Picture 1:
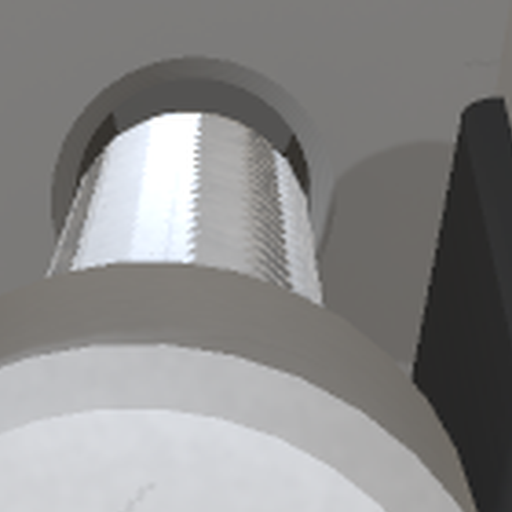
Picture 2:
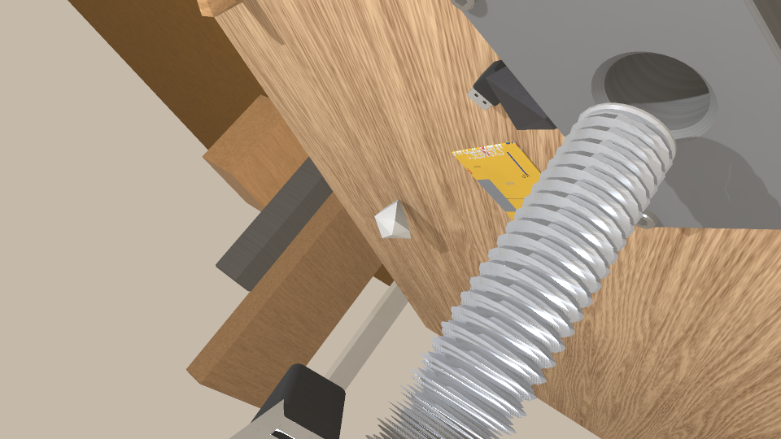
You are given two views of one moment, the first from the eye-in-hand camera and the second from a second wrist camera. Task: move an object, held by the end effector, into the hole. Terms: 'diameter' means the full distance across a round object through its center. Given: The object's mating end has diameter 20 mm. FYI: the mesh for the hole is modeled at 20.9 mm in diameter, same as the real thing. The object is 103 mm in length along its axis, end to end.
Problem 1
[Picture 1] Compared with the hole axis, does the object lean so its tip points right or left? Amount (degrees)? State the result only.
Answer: 0.3° left
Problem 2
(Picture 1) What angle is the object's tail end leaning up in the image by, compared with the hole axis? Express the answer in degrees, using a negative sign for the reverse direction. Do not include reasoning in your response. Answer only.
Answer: -0.1
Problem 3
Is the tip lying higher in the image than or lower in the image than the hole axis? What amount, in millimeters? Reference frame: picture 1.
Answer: 0.2 mm lower
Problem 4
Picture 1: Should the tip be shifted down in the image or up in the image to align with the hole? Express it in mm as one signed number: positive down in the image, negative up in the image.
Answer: -0.2
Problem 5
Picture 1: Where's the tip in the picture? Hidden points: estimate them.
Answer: [188, 227]
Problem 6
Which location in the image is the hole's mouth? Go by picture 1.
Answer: [192, 202]
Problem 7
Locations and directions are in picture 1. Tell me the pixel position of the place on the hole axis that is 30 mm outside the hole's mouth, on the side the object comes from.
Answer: [181, 275]
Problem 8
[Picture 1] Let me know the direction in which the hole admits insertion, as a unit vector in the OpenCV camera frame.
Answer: [0.11, -0.36, 0.93]
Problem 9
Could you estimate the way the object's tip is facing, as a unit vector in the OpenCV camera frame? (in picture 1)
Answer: [0.10, -0.36, 0.93]
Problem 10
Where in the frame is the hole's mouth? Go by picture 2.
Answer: [649, 100]
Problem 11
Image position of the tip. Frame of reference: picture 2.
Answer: [626, 136]
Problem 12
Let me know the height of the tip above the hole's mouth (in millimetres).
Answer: 10.2
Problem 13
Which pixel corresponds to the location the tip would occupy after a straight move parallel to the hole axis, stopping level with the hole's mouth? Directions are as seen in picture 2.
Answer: [648, 101]
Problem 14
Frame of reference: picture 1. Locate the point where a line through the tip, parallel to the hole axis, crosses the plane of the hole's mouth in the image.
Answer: [191, 204]
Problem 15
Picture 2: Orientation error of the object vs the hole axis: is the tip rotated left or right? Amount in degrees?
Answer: 0.2° left
